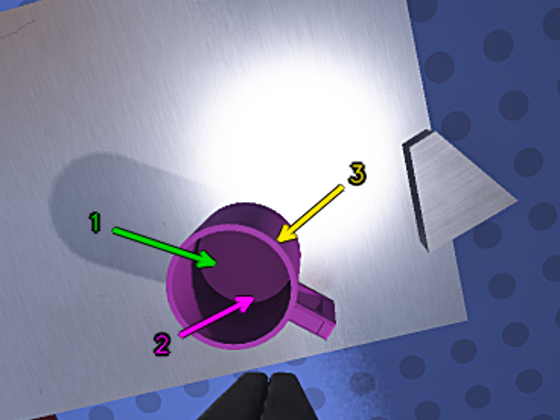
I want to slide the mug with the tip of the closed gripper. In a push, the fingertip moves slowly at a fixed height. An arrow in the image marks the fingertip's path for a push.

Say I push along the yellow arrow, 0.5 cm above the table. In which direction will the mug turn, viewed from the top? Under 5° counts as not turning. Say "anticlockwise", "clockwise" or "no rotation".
no rotation
